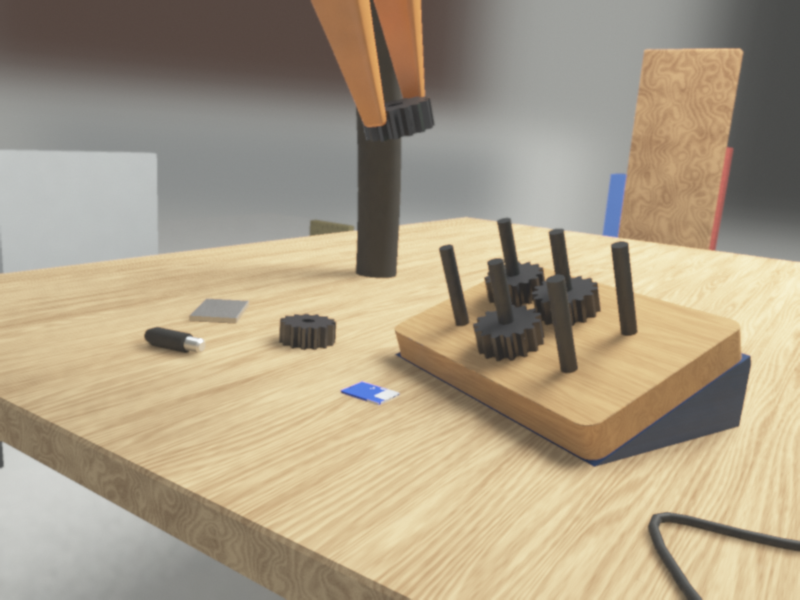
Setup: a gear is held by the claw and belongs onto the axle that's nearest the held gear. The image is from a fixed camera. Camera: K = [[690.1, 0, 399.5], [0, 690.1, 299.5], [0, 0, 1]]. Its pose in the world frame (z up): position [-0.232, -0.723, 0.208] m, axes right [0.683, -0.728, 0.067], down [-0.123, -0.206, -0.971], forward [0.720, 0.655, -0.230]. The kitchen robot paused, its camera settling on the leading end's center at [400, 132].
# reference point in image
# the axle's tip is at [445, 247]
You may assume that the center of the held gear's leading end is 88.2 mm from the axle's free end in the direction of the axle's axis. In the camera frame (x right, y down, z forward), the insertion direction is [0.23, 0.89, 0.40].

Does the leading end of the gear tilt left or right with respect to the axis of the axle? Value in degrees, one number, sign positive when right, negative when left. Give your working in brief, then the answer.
Leading end at [400, 132]
10 mm back along its center line: [397, 117]
If it were straight, that would be at [396, 117]
The difference has a component of 0.5 px right
At about 1.51 px/mm, that's 0.5 / 1.51 = 0.3 mm
Its back end leans asin(0.3 / 10) = 2° that way, so its leading end points left
Answer: -2

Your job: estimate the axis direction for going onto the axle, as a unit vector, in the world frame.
[0.33, -0.09, -0.94]

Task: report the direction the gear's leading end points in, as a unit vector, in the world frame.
[0.31, -0.07, -0.95]

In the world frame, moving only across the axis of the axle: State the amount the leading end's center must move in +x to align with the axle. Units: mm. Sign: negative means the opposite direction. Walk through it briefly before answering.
Move right ≈ 13.2 mm, along [0.64, -0.71, 0.29]
Move away from the camera ≈ 4.0 mm, along [0.69, 0.70, 0.18]
x: 13.2 × 0.64 + 4.0 × 0.69 = 11.2 mm
Answer: 11.2

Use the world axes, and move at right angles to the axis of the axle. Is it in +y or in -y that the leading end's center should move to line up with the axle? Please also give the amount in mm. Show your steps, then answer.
Move right ≈ 13.2 mm, along [0.64, -0.71, 0.29]
Move away from the camera ≈ 4.0 mm, along [0.69, 0.70, 0.18]
y: 13.2 × -0.71 + 4.0 × 0.7 = -6.6 mm
Answer: 6.6 mm -y

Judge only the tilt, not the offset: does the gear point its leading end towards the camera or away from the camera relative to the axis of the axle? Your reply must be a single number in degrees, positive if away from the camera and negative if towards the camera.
0

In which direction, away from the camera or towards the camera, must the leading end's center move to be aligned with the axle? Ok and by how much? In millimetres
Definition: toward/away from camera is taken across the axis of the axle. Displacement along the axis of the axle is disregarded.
4.0 mm away

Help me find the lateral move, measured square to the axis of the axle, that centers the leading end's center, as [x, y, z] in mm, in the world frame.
[11.2, -6.6, 4.6]

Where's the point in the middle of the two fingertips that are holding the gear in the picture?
[396, 114]

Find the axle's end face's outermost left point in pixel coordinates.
[438, 248]

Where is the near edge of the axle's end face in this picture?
[446, 249]

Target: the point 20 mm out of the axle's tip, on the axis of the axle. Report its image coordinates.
[440, 221]

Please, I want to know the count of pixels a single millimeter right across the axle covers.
1.4

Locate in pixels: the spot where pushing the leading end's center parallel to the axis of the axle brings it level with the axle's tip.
[428, 253]

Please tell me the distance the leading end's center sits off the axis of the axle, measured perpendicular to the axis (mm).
13.8
